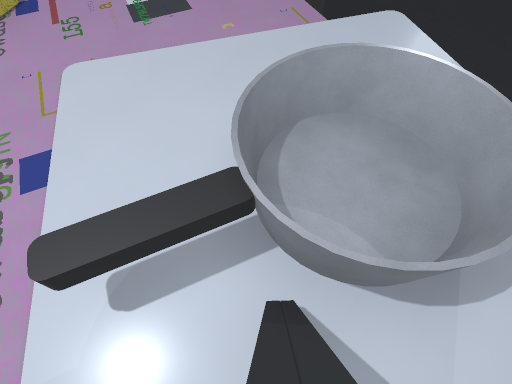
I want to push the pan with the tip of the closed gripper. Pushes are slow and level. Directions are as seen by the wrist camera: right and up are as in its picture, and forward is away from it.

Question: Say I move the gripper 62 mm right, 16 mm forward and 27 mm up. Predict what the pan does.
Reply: It slides, and turns counterclockwise by about 20° (seen from above).
